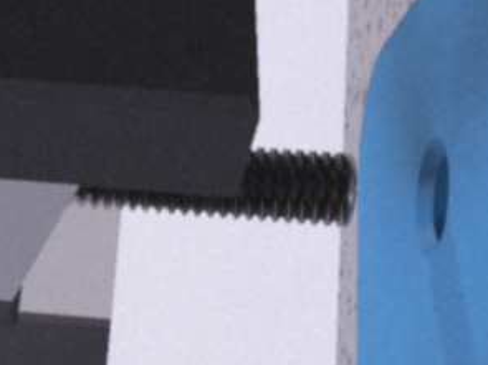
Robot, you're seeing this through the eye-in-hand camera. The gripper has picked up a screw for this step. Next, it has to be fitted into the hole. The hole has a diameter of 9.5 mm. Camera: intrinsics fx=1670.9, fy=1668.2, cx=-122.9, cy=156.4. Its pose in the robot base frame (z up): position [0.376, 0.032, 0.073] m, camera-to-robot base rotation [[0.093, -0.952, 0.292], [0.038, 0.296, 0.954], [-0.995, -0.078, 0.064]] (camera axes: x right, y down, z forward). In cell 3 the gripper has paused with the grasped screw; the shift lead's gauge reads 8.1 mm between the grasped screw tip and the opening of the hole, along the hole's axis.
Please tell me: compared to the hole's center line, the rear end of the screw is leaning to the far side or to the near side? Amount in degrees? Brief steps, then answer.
If it were straight, the screw would be seen about 78° from end-on
It's seen about 78° from end-on
Its rear end leans 78 - 78 = 0°
=> 0°

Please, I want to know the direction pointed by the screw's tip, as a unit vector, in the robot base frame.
[0.01, 0.00, -1.00]

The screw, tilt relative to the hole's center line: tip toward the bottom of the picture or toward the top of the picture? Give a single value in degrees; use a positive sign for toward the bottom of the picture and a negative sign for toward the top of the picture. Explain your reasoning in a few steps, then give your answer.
Tip at (348, 190)
10 mm back along its center line: (250, 183)
If it were straight, that would be at (250, 182)
The difference has a component of 0.6 px toward the bottom of the picture
At about 9.72 px/mm, that's 0.6 / 9.72 = 0.1 mm
Its rear end leans asin(0.1 / 10) = 1° that way, so its tip points toward the top of the picture
=> -1

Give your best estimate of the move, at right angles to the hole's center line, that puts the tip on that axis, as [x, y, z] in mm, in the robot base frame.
[-0.4, -1.1, 0.0]

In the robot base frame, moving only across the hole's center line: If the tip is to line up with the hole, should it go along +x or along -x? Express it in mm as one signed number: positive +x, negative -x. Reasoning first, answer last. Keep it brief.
Move toward the bottom of the picture ≈ 0.0 mm, along [-0.96, 0.29, 0.00]
Move to the far side ≈ -1.2 mm, along [0.29, 0.96, 0.00]
x: 0.0 × -0.96 + -1.2 × 0.29 = -0.3 mm
=> -0.3

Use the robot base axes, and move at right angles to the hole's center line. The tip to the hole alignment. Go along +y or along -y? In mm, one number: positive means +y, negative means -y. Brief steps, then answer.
Move toward the bottom of the picture ≈ 0.0 mm, along [-0.96, 0.29, 0.00]
Move to the far side ≈ -1.2 mm, along [0.29, 0.96, 0.00]
y: 0.0 × 0.29 + -1.2 × 0.96 = -1.2 mm
=> -1.2

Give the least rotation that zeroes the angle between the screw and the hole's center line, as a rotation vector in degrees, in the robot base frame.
[0, 0, 0]
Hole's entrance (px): (431, 197)
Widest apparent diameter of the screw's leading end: 74 px
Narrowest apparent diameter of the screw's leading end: 17 px
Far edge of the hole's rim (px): (419, 196)
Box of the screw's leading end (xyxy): [340, 153, 357, 227]
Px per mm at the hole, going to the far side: 2.6
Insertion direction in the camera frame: [0.99, 0.08, -0.06]
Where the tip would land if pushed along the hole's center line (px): (428, 196)
